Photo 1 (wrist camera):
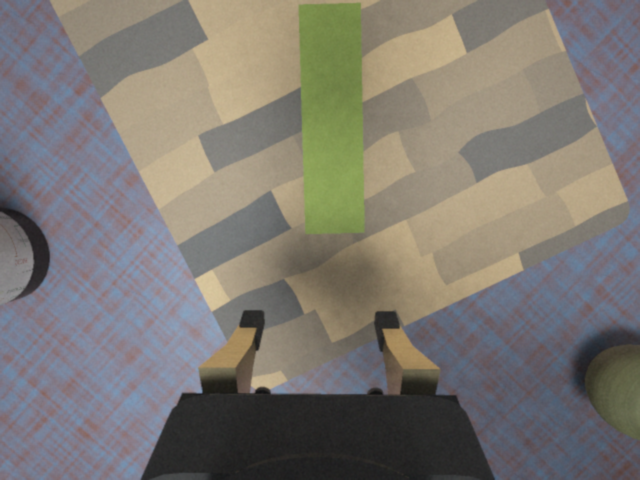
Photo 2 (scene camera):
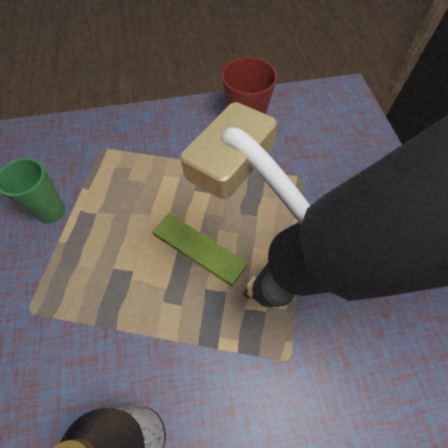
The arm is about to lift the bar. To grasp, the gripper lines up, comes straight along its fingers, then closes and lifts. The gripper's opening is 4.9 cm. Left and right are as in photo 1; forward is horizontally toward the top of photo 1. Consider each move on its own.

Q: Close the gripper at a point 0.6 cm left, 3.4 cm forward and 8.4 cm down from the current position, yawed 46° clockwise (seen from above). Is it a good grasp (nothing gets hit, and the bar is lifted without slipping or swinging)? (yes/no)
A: no

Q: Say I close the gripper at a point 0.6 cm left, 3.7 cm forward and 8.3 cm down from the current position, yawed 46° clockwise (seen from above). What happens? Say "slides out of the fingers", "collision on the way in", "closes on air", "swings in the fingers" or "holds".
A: slides out of the fingers

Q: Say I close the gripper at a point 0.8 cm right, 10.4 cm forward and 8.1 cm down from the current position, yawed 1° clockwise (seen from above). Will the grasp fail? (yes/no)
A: no

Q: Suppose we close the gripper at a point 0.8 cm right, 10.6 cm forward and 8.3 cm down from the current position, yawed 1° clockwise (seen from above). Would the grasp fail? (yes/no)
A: no

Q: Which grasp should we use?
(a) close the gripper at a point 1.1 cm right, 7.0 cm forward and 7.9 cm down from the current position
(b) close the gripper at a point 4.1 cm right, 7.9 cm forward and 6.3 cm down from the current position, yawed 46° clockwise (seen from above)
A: (a)

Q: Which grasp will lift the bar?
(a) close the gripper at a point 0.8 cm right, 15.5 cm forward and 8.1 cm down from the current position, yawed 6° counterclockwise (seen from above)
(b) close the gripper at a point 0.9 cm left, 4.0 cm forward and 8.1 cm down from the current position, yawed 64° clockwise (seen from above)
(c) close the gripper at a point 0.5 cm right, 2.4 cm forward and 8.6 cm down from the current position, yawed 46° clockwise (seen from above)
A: (a)

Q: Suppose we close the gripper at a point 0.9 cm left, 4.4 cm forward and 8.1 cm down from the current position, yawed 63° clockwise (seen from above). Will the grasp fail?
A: Yes

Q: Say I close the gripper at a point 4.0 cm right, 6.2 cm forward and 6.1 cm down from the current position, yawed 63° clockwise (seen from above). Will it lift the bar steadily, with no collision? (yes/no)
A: no

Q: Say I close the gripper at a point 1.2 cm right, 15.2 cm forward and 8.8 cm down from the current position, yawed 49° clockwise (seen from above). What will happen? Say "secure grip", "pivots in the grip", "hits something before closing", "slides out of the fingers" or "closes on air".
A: hits something before closing

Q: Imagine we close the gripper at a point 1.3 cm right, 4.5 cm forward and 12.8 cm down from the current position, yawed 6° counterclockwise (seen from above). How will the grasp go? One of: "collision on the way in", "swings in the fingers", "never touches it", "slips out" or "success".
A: collision on the way in
